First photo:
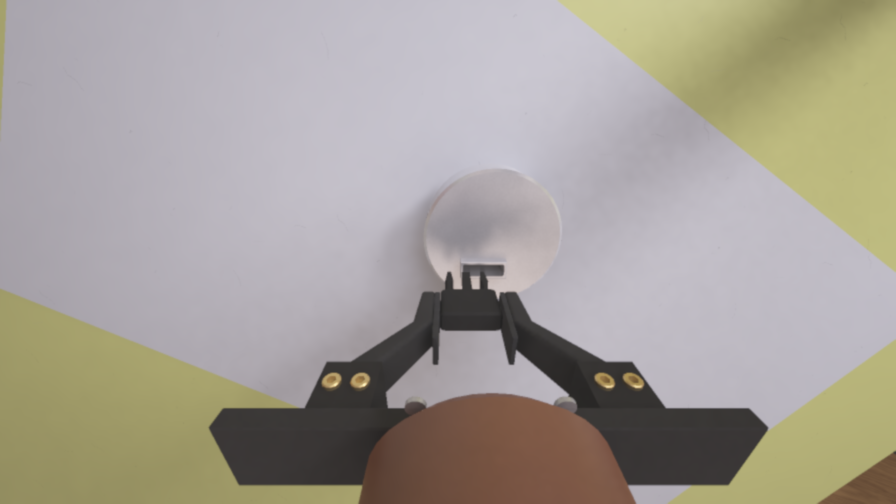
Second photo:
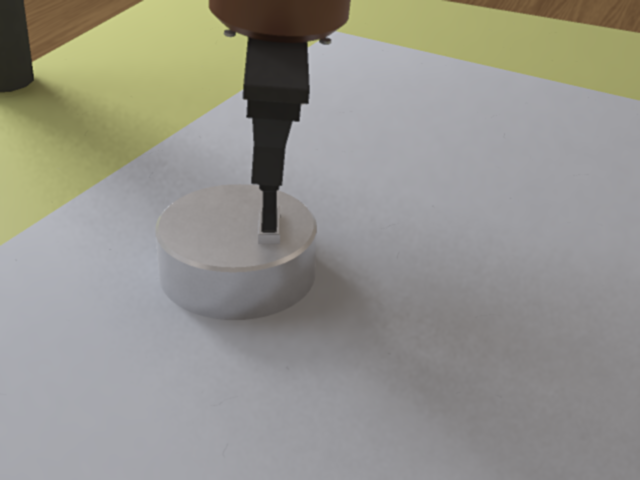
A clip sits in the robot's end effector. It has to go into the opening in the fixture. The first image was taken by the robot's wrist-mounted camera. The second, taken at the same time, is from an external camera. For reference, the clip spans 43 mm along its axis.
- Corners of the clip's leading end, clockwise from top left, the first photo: (447, 271), (484, 271), (483, 281), (447, 281)
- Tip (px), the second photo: (269, 218)
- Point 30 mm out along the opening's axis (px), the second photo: (269, 165)
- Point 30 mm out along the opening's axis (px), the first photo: (490, 297)
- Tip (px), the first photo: (465, 276)
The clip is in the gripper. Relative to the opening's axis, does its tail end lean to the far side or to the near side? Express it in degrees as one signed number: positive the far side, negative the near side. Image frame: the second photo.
0
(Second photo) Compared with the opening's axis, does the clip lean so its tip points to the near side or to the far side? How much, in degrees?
0°
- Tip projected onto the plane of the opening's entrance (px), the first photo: (464, 271)
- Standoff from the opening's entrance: 7.2 mm
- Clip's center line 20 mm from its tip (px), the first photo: (467, 294)
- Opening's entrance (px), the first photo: (483, 270)
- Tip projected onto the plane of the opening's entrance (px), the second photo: (269, 231)
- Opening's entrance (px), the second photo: (269, 219)
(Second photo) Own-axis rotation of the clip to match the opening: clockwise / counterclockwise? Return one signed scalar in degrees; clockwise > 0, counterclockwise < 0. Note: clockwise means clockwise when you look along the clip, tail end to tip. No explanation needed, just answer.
0
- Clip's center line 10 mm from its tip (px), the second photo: (269, 200)
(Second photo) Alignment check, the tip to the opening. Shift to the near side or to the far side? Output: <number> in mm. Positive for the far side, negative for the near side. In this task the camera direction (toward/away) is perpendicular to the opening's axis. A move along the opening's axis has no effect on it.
10.7
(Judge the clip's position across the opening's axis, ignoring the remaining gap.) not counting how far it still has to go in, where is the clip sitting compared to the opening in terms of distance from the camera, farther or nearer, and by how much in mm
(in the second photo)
nearer, 10.7 mm
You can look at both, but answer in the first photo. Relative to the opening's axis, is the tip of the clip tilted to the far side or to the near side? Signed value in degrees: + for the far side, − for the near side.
0
